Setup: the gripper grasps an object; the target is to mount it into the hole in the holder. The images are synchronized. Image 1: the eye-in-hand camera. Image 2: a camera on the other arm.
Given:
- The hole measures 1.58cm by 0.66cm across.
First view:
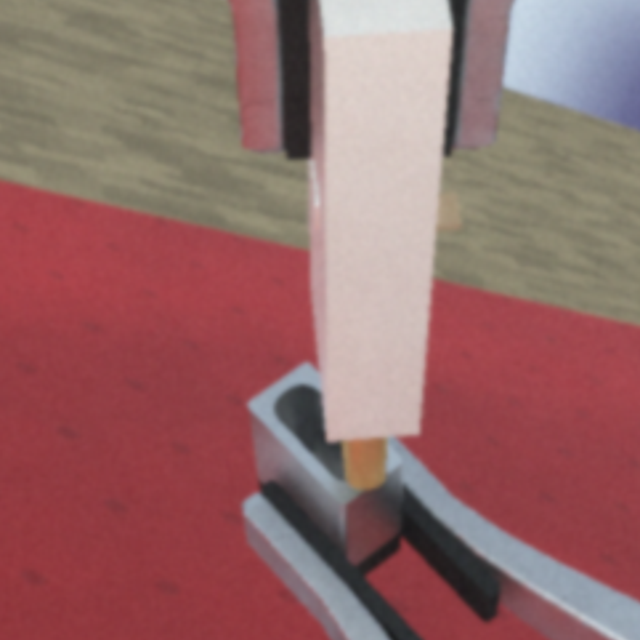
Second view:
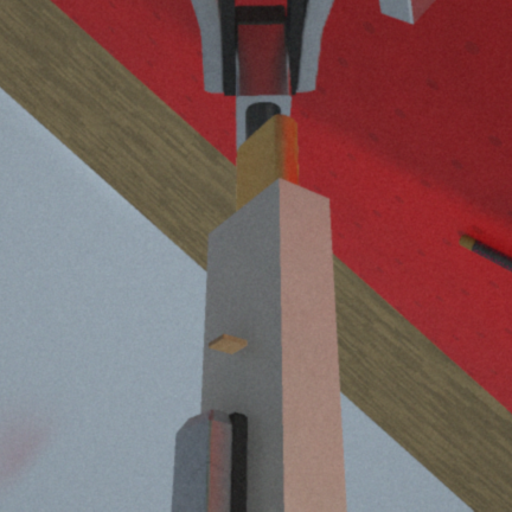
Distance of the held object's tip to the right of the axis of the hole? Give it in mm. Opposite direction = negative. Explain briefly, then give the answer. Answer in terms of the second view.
Tip at (266, 136), hole at (262, 129)
Gap along the axis ≈ 7.7 mm
Pushed straight in, it lands at (264, 103)
Its miss has a component of 3.1 px to the right
Scale that way ≈ 5.35 px/mm
Offset = 3.1 / 5.35 = 0.6 mm
=> 0.6

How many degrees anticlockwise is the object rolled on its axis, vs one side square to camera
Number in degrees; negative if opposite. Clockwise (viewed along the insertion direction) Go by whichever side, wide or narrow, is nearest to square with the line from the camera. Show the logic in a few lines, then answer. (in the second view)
Across its tip, its midline runs from (255, 131) to (276, 141)
Square to the camera, that would run from (253, 136) to (279, 136)
So it's rolled about 36° clockwise
=> -36

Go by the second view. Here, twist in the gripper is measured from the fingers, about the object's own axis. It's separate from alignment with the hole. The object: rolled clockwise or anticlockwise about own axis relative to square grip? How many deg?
4° anticlockwise

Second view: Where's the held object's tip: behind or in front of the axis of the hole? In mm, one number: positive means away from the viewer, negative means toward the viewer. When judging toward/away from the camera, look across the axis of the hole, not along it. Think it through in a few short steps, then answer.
The second view: tip at (266, 136), hole at (262, 129)
The first view: tip at (361, 440), hole at (324, 432)
Let g be the gap along the axis, d the offset away from the second view's camera, and s the offset to the right in the second view
s ≈ 0.6 mm
In the second view it looks 1.3 mm out along the axis: 0.78 g + 0.63 d = 1.3
In the first view it looks 4.3 mm across the axis (right is positive): -0.63 d - 0.77 s = 4.3
Solving: g = 7.8 mm, d = -7.6 mm
=> -7.6

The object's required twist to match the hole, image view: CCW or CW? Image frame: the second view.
CCW

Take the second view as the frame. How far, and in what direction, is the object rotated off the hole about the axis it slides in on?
34 degrees clockwise

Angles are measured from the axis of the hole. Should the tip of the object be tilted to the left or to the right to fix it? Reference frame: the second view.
The tip should be tilted to the left.

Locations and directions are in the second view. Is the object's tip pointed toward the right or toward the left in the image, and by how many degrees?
Toward the right, 2°
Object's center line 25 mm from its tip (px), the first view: (364, 316)
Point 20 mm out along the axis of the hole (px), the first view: (319, 341)
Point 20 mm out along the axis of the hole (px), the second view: (266, 217)
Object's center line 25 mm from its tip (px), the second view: (266, 259)
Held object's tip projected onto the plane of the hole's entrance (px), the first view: (362, 472)

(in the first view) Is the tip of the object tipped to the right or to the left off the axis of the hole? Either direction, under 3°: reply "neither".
neither
